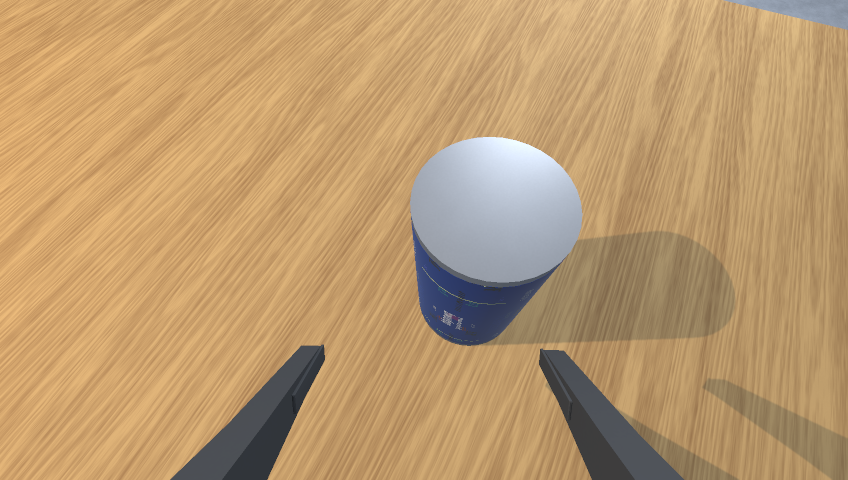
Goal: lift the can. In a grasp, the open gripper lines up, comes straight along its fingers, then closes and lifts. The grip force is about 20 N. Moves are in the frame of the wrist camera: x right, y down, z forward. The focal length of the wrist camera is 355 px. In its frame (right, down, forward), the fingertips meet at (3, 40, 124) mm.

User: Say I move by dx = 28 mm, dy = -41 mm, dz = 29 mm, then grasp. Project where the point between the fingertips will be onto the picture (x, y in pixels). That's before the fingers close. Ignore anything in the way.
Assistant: (494, 237)

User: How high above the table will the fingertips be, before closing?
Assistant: 102 mm

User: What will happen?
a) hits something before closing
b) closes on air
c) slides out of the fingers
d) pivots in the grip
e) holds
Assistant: e

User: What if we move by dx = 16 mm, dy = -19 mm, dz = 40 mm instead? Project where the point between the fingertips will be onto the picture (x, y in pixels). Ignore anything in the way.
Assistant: (465, 285)

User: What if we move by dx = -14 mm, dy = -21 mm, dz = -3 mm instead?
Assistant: (389, 294)
